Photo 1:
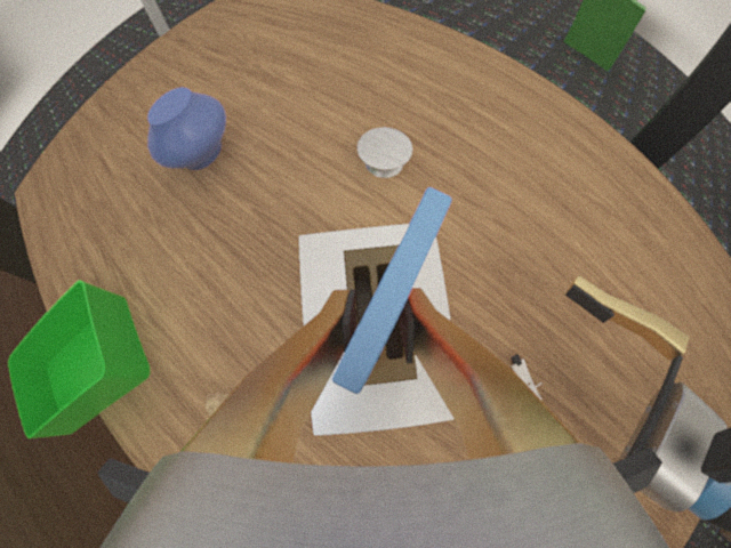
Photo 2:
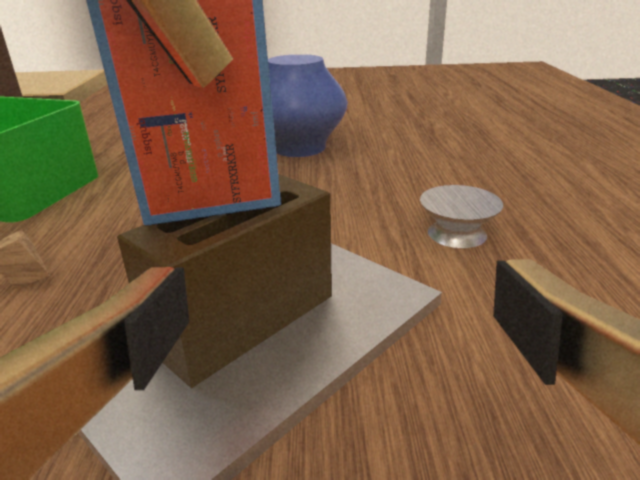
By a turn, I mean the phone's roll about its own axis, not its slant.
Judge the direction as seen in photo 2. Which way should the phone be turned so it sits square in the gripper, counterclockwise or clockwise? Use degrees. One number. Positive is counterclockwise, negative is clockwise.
27
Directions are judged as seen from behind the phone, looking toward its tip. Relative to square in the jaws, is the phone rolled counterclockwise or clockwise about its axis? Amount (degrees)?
Clockwise, 27°
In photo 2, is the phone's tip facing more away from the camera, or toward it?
Away
